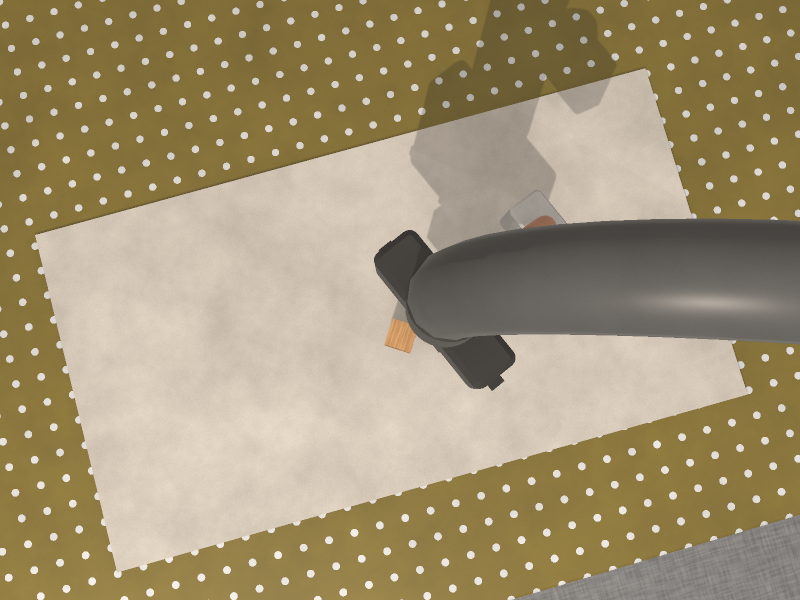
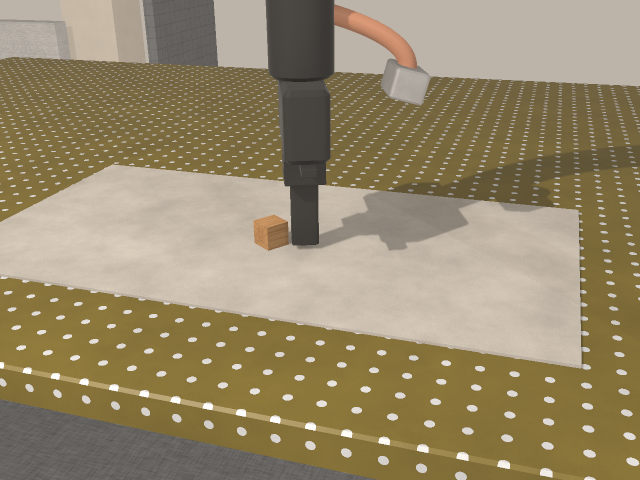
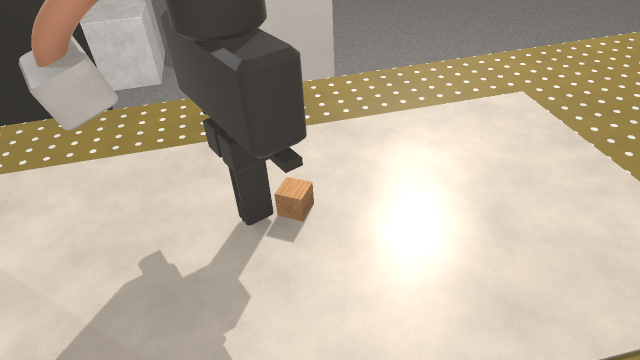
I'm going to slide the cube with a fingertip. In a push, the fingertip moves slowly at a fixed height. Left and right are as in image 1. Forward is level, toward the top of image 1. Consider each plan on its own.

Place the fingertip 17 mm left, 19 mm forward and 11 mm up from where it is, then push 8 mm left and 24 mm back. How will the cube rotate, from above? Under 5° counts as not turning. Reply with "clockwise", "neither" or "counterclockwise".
neither

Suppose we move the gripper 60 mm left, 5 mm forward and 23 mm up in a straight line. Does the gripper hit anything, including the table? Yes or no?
Yes

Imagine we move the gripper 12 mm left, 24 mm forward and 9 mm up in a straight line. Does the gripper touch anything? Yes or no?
No
